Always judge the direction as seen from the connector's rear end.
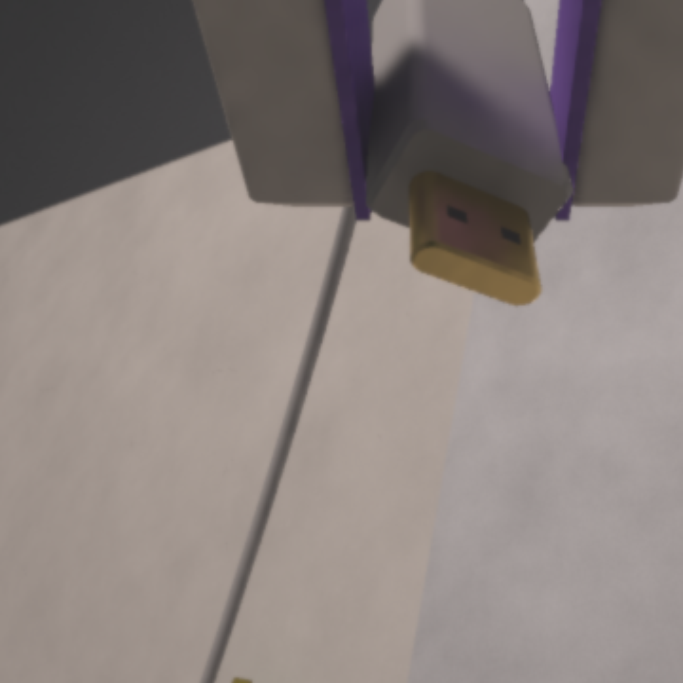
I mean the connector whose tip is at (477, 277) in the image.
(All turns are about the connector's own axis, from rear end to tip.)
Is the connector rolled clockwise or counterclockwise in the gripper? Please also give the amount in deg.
counterclockwise, 29°
